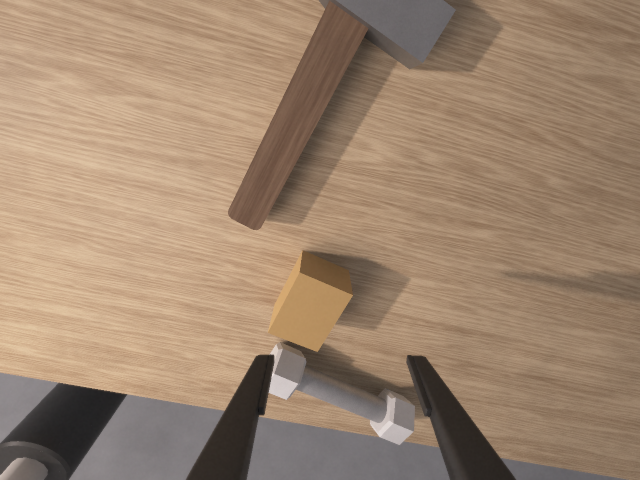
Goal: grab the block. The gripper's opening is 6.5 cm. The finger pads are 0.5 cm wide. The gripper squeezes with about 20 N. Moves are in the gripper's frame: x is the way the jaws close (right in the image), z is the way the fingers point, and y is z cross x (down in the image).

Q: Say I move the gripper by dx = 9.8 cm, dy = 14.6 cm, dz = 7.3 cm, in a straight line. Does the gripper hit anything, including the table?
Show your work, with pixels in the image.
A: Path of the gripper's tip: (340, 357) to (439, 422)
Height above the table: 13.1 cm to 5.8 cm
Nothing is in the way.
Answer: No

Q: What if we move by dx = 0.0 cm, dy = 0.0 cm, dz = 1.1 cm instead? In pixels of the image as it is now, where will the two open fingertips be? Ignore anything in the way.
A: (277, 341) and (400, 342)

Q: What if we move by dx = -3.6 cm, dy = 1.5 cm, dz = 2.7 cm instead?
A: (221, 343) and (331, 344)
